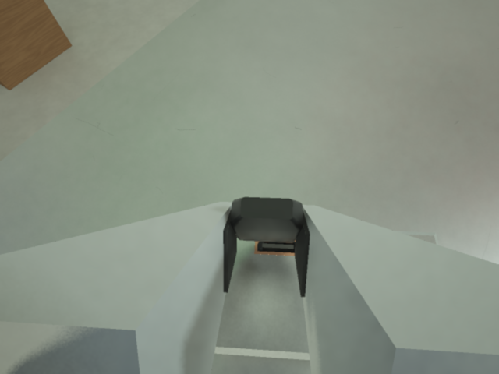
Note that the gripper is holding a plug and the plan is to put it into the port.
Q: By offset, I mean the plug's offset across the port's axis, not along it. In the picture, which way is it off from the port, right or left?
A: left
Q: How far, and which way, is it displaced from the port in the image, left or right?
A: 4.2 mm left
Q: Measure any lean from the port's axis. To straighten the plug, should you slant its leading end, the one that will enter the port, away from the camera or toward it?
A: toward
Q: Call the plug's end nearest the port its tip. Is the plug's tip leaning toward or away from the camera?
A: It's leaning away from the camera.
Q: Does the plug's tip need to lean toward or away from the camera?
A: It needs to lean toward the camera.
